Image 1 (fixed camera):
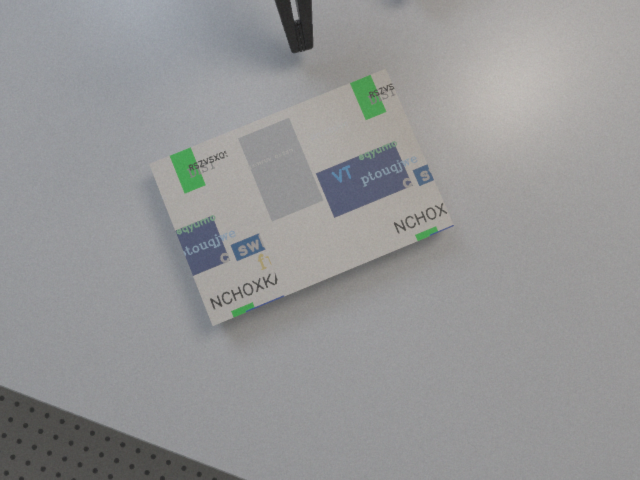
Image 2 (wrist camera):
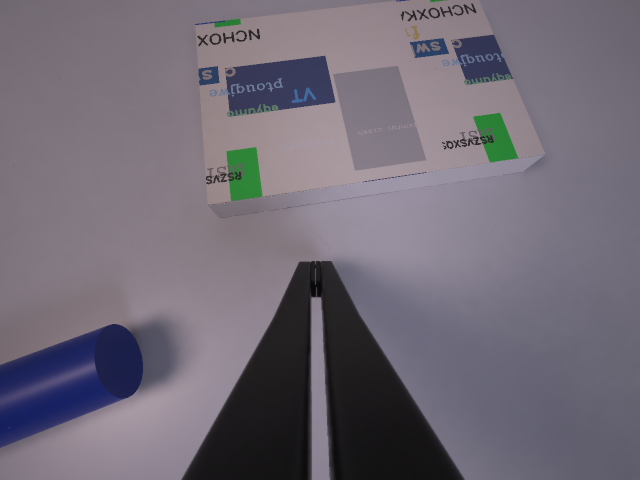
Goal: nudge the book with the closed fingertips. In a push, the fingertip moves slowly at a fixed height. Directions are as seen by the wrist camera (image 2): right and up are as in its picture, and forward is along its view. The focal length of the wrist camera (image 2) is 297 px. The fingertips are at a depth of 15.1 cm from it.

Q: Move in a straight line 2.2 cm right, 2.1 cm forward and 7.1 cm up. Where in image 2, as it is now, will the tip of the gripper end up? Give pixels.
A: [354, 142]

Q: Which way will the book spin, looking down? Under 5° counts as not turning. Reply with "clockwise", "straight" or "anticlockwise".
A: straight
